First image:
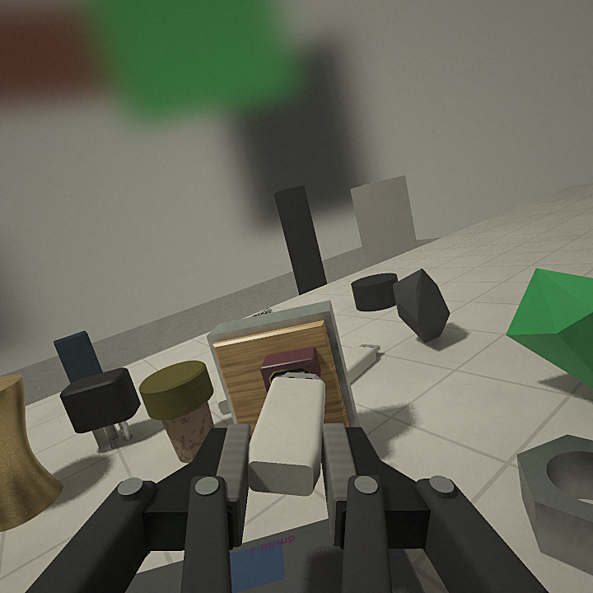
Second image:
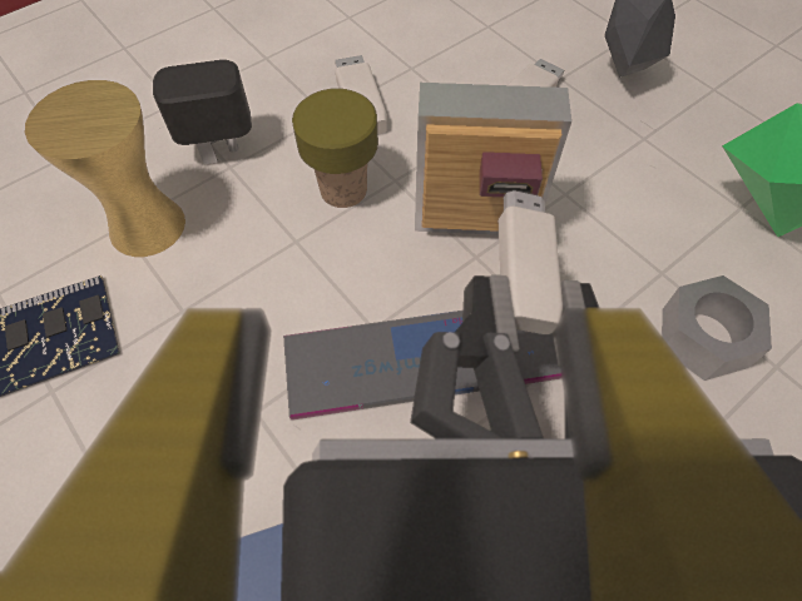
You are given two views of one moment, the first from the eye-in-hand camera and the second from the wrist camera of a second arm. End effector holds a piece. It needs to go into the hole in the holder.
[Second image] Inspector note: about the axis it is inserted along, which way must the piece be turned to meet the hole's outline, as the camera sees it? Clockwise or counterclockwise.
counterclockwise
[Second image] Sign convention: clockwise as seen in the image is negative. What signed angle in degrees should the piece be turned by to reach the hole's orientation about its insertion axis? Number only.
15
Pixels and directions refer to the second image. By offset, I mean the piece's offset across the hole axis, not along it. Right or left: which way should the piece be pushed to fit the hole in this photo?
It should be pushed to the left.
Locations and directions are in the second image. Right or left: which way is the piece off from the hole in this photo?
It's off to the right.
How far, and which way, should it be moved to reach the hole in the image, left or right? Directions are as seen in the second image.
4.8 mm left
